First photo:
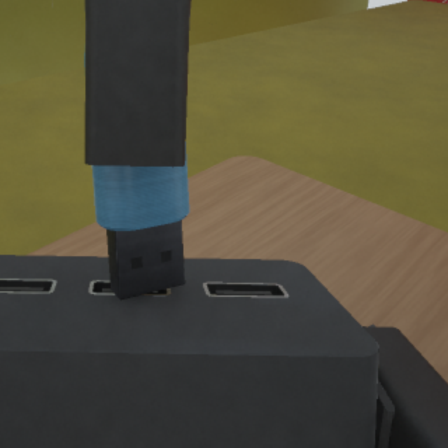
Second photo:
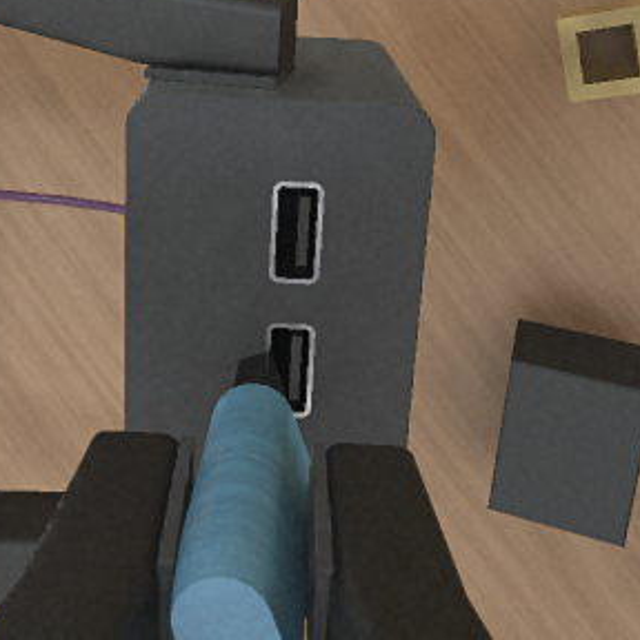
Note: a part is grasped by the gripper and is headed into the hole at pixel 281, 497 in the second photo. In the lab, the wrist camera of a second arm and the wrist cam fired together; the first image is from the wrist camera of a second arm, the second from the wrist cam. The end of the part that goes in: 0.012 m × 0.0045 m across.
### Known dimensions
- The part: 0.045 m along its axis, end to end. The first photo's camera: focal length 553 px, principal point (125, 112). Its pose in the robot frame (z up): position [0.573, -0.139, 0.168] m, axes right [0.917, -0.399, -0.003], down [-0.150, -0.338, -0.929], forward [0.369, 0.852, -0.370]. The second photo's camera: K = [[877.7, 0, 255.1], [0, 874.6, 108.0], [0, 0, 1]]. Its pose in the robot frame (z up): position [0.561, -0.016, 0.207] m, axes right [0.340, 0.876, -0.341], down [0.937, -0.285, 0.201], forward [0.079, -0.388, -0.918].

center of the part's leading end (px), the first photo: (148, 287)
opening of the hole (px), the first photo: (244, 289)
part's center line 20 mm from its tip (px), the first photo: (140, 171)
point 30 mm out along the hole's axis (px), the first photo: (249, 116)
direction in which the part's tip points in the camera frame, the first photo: [0.07, 0.99, 0.12]
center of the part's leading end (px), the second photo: (269, 394)
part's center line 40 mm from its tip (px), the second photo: (238, 609)
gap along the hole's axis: 1.1 mm
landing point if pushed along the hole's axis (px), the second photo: (269, 390)
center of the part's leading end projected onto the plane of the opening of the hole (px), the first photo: (148, 293)

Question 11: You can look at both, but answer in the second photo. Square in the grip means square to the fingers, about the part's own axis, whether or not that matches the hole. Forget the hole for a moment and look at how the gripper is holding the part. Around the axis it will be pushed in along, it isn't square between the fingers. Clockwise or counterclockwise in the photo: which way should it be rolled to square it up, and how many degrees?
clockwise, 22 degrees

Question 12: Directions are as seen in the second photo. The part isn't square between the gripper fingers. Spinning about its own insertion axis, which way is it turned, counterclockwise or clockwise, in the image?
counterclockwise

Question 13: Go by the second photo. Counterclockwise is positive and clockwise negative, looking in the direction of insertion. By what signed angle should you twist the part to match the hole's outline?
-22°

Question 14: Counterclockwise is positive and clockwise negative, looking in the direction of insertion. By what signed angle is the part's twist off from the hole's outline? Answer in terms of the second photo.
+22°

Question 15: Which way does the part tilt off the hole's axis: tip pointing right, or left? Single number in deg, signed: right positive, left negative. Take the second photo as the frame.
3

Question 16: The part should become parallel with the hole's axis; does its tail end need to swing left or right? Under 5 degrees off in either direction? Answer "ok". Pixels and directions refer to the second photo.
ok

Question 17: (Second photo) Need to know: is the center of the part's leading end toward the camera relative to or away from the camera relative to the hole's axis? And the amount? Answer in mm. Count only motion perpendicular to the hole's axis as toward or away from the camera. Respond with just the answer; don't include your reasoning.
toward, 16.9 mm

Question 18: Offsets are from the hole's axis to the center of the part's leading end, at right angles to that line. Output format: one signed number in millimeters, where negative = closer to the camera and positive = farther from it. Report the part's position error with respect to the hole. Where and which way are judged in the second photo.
-16.9

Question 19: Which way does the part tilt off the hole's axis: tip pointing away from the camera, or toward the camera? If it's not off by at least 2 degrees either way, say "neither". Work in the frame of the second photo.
away

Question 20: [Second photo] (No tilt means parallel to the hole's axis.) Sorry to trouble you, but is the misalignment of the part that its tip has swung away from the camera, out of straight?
Yes

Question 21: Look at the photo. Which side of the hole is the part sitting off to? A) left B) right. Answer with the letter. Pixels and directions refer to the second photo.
A

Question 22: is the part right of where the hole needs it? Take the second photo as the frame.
no
